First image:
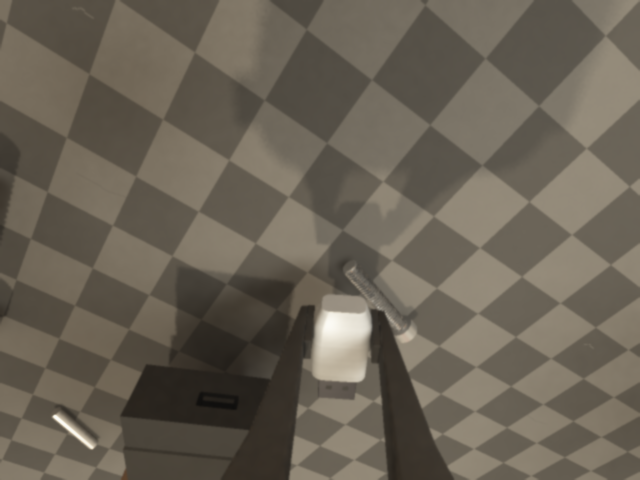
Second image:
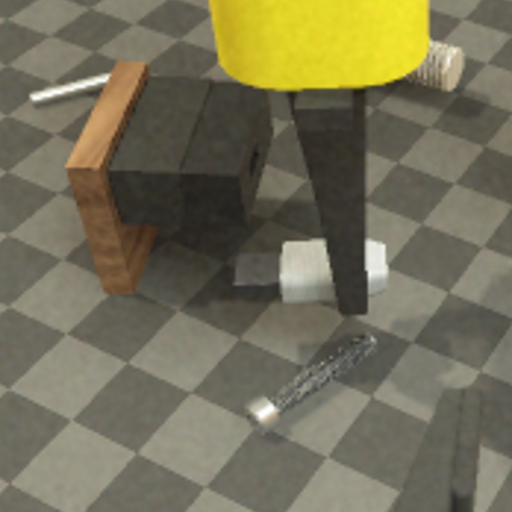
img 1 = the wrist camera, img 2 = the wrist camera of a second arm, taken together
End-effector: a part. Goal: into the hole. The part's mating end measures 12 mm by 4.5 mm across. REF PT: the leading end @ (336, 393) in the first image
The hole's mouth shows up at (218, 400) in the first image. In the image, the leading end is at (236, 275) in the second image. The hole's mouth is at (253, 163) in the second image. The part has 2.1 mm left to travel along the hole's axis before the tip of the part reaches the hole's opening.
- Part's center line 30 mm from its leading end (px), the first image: (342, 326)
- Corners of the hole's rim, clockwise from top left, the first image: (199, 391), (240, 395), (236, 410), (195, 405)
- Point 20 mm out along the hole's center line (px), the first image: (220, 356)
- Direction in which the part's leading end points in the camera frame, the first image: [-0.04, 0.85, 0.52]
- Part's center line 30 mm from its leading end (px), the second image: (352, 268)
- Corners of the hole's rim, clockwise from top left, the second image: (256, 141), (258, 155), (249, 185), (247, 171)
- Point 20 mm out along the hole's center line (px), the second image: (324, 166)
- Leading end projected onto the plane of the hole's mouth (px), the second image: (228, 274)
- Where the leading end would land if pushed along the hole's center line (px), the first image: (335, 397)
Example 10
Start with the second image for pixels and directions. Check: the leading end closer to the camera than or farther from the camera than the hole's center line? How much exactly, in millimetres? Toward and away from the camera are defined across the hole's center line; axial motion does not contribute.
Closer, 22.5 mm
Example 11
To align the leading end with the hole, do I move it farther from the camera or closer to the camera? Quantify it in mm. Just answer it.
Farther, 22.5 mm
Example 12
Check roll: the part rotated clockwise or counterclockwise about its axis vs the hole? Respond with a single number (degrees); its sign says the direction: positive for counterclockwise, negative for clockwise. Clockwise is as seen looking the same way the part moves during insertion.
-2.3
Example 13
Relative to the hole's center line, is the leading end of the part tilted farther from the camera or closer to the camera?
Closer
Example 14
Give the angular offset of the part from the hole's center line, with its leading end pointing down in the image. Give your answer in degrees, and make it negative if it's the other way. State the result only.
+5.4
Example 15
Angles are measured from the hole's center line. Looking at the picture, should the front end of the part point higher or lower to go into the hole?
higher
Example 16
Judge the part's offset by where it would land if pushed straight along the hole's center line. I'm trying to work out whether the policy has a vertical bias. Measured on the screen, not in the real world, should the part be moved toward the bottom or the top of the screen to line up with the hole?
Top
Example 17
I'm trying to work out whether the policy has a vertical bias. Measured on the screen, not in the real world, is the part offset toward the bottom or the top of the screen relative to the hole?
Bottom
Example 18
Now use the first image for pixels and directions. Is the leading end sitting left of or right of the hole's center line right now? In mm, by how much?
Right, 37.0 mm
